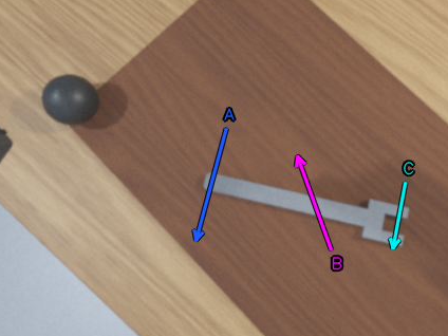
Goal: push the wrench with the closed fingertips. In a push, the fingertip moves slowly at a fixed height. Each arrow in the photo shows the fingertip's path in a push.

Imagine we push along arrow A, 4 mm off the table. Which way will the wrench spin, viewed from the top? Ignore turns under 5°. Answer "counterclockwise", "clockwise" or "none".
counterclockwise
